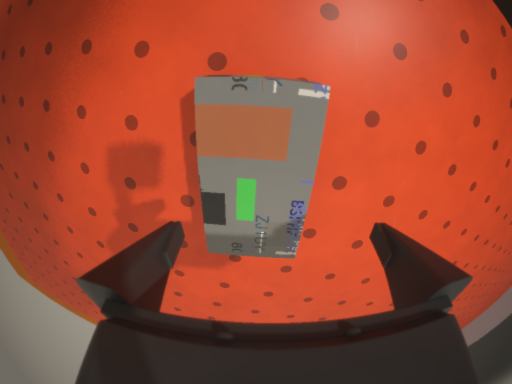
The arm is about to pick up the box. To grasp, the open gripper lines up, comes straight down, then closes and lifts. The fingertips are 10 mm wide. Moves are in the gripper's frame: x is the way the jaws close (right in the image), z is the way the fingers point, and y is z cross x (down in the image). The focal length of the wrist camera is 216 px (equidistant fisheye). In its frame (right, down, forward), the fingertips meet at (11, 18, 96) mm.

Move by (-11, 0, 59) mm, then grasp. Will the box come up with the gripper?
Yes

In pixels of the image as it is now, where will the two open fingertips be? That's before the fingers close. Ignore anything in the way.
(194, 171) and (324, 172)

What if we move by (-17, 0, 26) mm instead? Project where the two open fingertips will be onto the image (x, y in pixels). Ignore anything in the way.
(170, 197) and (328, 199)

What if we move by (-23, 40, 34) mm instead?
(180, 237) and (307, 240)

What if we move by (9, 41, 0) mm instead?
(214, 279) and (362, 277)

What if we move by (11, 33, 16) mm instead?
(219, 251) and (360, 250)

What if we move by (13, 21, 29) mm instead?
(223, 223) and (362, 223)

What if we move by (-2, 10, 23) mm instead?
(194, 215) and (349, 216)

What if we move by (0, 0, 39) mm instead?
(202, 186) and (348, 187)
